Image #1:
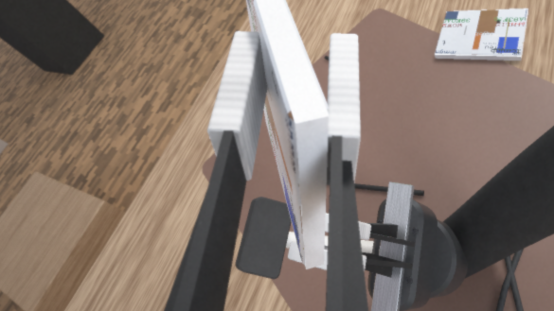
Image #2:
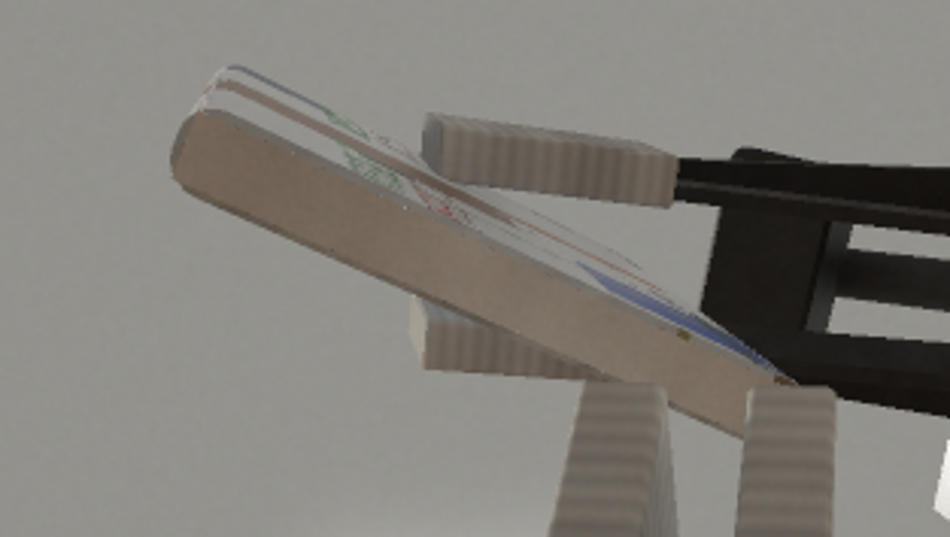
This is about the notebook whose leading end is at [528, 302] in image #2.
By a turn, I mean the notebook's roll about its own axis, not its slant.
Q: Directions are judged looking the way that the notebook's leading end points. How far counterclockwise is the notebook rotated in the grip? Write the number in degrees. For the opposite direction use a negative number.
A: 19
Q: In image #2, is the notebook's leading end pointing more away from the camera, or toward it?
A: toward
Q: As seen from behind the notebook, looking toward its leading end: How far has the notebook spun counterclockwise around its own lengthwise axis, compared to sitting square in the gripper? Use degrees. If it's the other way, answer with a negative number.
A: 19
